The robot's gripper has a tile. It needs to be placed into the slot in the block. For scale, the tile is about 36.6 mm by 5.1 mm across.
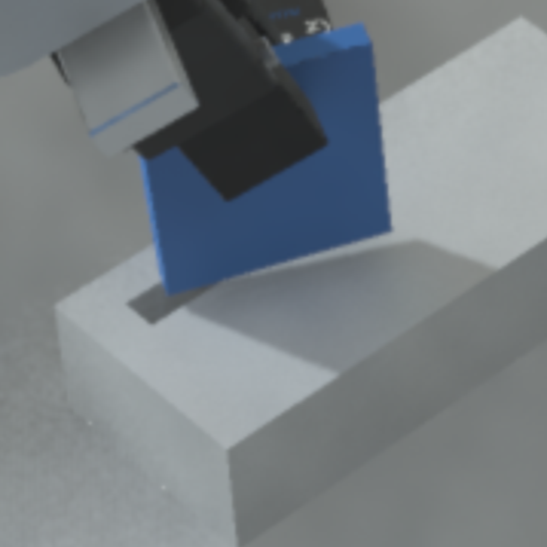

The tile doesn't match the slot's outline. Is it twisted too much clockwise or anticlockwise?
clockwise

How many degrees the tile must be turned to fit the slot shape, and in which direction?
23° counterclockwise

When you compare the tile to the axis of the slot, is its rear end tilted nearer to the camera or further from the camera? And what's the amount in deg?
Nearer, 1°

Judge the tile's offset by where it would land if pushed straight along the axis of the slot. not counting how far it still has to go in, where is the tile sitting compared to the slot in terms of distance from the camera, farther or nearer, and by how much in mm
nearer, 3.3 mm

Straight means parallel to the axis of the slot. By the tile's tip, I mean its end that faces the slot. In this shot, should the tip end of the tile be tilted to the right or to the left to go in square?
It should be tilted to the left.

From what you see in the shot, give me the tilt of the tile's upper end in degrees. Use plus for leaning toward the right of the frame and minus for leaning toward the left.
-2°

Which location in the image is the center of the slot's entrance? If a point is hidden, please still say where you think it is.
(233, 254)

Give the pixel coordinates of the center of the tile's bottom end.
(276, 254)

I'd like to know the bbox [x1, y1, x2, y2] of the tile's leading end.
[159, 211, 392, 297]

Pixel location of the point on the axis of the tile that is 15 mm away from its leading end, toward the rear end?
(267, 186)

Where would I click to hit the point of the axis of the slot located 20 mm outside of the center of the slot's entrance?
(224, 162)

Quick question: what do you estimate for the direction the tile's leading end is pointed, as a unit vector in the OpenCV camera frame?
[0.02, 0.71, 0.71]

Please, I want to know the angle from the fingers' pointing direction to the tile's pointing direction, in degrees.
22°

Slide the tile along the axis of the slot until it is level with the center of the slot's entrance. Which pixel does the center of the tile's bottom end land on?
(277, 265)
